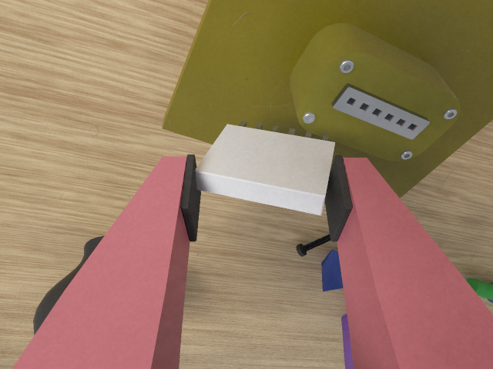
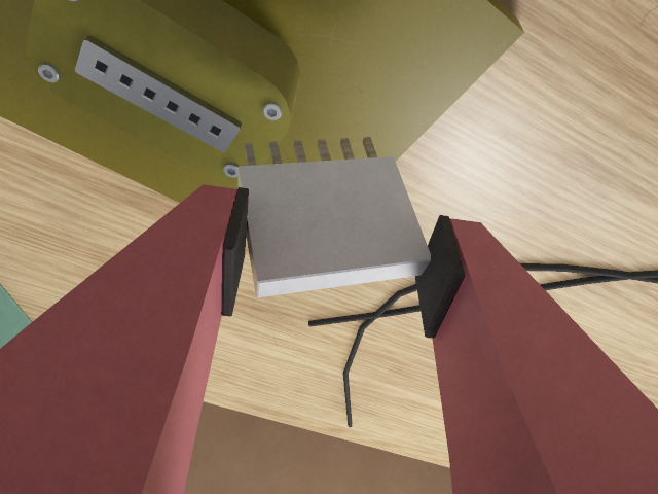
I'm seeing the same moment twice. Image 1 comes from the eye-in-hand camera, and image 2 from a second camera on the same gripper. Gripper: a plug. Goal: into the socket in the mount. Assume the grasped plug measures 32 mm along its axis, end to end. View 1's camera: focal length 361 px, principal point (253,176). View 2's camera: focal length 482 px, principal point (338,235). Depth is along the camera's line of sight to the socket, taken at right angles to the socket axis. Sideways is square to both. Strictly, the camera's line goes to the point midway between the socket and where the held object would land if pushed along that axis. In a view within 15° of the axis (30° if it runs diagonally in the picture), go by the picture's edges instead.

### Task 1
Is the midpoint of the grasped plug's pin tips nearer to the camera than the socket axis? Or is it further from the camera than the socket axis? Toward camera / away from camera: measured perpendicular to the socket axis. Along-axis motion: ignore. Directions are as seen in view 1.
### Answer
Nearer
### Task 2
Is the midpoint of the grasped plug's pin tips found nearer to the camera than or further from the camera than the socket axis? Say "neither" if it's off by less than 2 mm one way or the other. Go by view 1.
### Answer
Nearer
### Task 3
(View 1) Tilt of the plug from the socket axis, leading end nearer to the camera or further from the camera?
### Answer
Further
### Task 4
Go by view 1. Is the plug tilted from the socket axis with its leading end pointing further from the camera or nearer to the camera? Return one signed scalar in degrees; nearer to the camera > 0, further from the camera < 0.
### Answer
-17.4
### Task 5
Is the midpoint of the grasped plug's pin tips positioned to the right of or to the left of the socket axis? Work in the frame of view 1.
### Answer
Left
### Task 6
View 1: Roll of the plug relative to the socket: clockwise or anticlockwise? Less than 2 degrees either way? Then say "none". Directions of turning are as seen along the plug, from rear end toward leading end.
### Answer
Anticlockwise
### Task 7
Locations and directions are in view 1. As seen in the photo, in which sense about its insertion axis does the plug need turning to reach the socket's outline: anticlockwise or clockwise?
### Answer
clockwise
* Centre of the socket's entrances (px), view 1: (382,115)
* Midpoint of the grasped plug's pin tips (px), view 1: (284,129)
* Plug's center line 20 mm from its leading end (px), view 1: (269,164)
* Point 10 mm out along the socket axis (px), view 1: (392,135)
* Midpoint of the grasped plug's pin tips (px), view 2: (309,142)
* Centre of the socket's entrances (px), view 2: (160,101)
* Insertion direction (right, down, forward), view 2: [0.06, -0.72, 0.69]
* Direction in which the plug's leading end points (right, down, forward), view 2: [-0.23, -0.84, 0.49]
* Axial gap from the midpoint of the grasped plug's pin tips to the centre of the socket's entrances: 6 mm
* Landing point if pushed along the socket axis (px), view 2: (312,127)
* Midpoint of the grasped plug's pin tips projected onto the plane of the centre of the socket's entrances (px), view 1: (282,118)
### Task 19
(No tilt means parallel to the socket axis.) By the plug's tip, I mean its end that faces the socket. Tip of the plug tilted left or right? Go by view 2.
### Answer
Left
